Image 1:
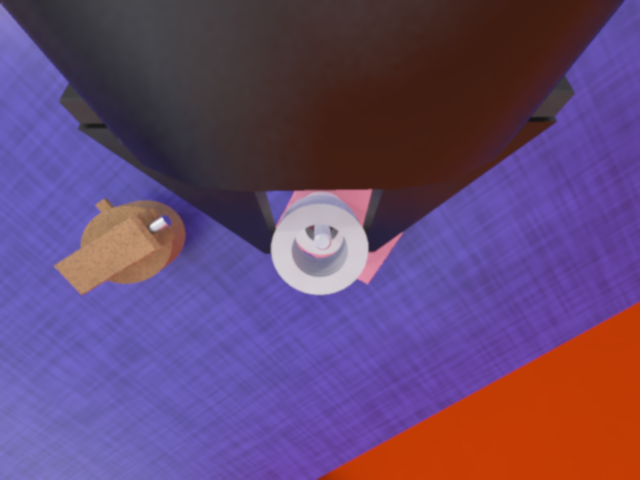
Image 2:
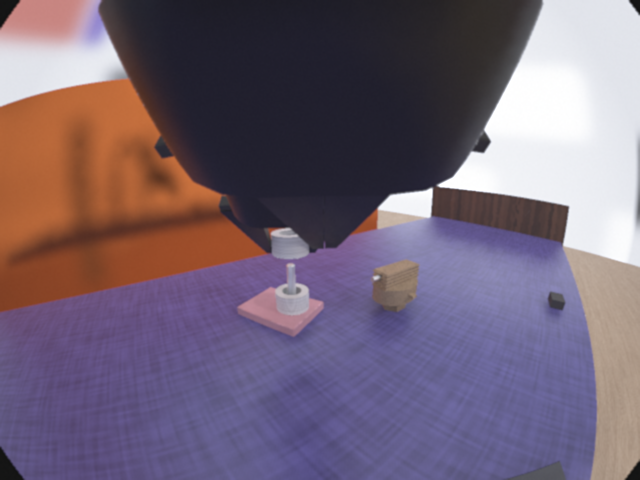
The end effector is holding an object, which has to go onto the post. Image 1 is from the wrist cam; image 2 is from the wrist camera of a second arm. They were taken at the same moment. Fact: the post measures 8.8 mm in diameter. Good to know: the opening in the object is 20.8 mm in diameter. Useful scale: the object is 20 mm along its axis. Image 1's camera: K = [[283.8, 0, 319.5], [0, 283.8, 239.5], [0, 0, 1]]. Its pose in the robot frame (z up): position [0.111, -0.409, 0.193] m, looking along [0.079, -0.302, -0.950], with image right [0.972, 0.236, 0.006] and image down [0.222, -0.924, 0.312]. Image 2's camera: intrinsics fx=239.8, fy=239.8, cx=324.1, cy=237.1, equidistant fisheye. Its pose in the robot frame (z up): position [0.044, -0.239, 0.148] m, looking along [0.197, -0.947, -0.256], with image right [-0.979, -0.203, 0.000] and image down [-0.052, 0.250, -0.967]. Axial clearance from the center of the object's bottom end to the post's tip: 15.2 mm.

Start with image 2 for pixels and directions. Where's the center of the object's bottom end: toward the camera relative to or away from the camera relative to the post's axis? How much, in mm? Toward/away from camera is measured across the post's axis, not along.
toward, 8.6 mm
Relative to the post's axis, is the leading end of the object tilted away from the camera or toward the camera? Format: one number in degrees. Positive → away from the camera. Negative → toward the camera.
0
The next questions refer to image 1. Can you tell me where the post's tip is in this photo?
(322, 242)
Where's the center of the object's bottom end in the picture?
(319, 235)
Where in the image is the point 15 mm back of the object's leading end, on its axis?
(319, 246)
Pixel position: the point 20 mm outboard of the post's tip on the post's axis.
(323, 257)
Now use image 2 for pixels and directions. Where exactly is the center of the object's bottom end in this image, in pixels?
(290, 252)
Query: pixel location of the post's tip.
(290, 264)
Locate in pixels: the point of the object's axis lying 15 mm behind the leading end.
(290, 237)
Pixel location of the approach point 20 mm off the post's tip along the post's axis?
(289, 245)
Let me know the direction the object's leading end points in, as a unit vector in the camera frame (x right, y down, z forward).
[0.00, 0.97, 0.26]
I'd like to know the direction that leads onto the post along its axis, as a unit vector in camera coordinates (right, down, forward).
[0.00, 0.97, 0.26]
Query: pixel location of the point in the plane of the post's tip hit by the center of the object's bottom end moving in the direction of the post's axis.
(291, 267)
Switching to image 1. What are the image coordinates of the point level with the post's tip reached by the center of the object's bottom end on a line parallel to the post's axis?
(319, 226)
